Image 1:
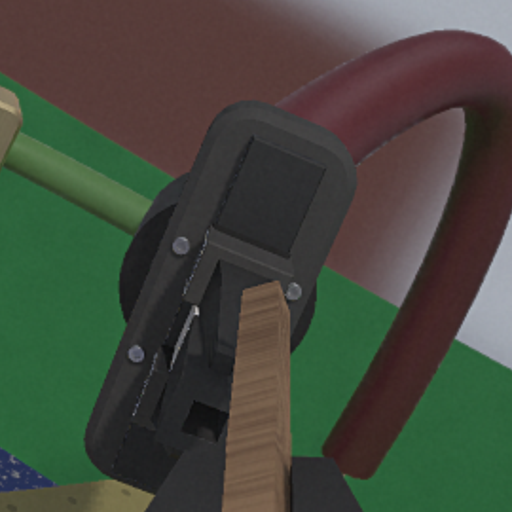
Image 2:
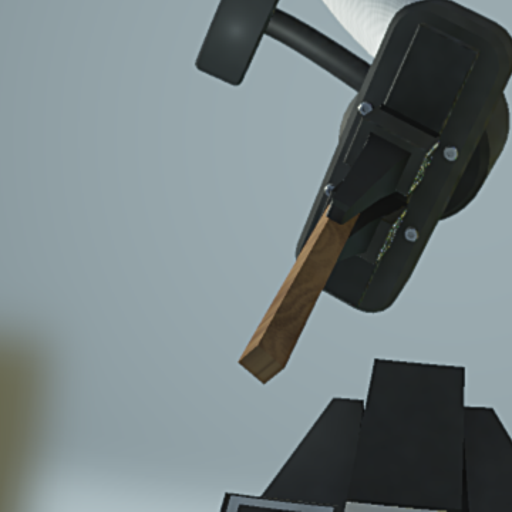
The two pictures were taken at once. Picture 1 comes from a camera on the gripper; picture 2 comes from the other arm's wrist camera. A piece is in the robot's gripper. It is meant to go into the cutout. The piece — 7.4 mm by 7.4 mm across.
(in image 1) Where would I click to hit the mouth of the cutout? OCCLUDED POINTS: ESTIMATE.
[205, 422]

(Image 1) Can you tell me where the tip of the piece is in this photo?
[266, 301]

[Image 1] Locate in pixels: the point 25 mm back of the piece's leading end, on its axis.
[263, 359]

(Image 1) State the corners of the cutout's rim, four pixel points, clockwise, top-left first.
[194, 400], [229, 414], [215, 444], [180, 430]

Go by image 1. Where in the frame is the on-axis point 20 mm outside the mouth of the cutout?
[198, 469]

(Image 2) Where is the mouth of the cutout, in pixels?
[417, 396]

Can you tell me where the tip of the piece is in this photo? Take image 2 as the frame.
[260, 365]

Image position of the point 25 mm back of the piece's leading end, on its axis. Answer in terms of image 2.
[294, 302]

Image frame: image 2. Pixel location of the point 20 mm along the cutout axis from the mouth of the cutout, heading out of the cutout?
[423, 337]

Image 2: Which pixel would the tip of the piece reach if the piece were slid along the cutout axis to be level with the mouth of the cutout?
[255, 379]

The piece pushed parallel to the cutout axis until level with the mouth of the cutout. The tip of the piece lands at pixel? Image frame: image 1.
[266, 293]

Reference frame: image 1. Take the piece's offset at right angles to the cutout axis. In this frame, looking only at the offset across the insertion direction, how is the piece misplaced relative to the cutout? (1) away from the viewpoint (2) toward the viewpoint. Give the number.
2

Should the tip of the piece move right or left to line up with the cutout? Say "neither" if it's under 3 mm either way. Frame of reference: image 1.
Left

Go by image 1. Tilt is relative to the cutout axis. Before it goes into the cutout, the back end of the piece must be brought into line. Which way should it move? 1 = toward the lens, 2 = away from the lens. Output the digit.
1

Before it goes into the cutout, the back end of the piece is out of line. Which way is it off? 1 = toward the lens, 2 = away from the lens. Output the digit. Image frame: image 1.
2

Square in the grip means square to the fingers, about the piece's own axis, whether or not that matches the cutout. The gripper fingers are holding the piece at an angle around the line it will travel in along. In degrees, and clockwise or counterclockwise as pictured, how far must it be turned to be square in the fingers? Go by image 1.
21 degrees, clockwise

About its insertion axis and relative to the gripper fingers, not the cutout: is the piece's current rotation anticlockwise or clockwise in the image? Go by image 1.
anticlockwise

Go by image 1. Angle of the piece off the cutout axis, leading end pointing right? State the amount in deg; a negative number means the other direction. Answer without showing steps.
1
